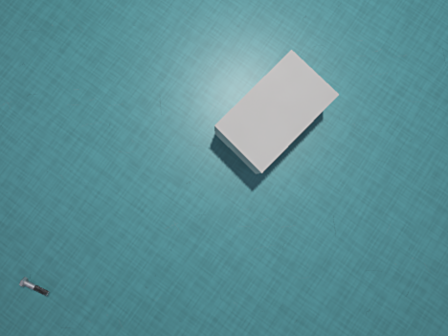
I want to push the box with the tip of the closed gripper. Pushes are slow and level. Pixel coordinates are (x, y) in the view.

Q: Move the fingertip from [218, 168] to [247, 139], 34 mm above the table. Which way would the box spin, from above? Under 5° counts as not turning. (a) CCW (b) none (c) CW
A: b
